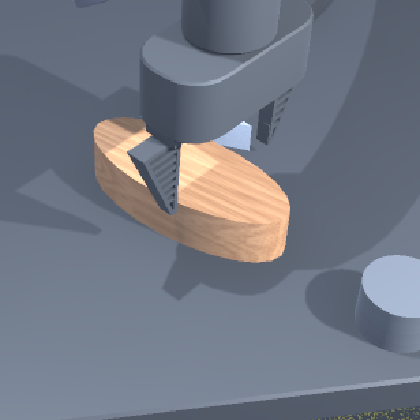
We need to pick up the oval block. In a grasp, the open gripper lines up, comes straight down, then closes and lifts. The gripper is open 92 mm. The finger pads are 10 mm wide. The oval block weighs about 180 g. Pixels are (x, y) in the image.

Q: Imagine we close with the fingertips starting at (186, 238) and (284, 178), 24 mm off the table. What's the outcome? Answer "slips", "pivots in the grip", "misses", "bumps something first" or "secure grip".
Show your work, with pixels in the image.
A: Way in: clear.
The fingers overlap it by 13 mm from their tips.
Width at the pads: 59 mm
Once gripped, the pads press on it about 15° from head-on.
Weight: about 180 g
Center of mass: (186, 186), 42 mm horizontally from the middle of where it's gripped
The pads can hold that.
Answer: secure grip
